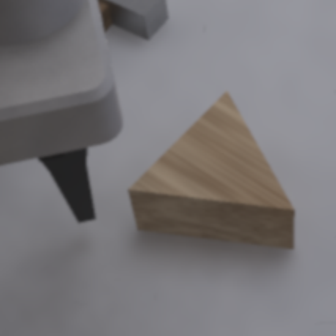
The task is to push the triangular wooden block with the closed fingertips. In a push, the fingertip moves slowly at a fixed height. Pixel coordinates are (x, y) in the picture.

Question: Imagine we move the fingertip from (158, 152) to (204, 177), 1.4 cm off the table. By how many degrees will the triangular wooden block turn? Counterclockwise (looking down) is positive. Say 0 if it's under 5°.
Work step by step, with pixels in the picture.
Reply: In the picture, it goes mostly right.
The center of mass is at (218, 182). Projected to the push's height, it's at (219, 187).
The push's line passes through the center of mass.
Pushing right, through the center of mass, slides it with almost no turn.
Answer: 0
